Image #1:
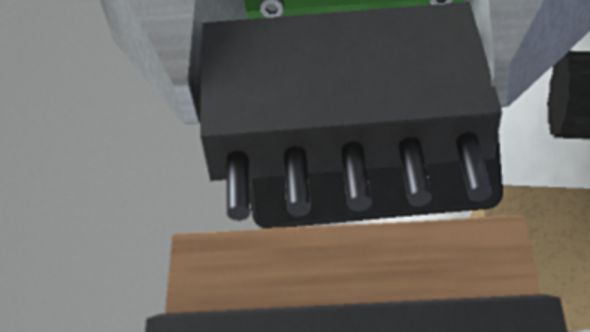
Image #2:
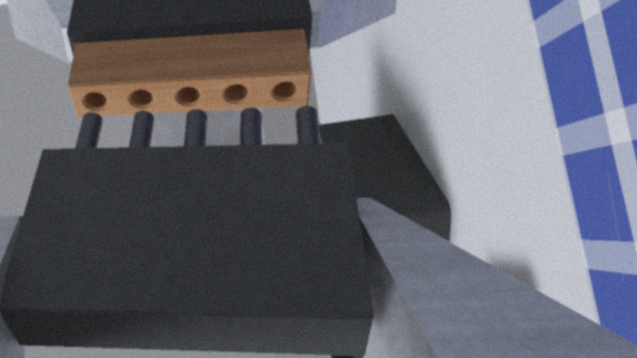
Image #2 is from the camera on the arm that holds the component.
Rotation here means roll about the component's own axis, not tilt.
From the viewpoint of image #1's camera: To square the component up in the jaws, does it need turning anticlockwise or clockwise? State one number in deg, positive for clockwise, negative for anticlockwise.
-4
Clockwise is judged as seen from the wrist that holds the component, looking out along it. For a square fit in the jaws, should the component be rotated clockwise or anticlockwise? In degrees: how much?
Clockwise, 4°
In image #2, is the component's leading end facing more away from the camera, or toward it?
Away
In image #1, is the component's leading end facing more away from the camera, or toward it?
Toward
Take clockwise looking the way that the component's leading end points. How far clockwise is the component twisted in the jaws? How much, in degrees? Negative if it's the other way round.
-4
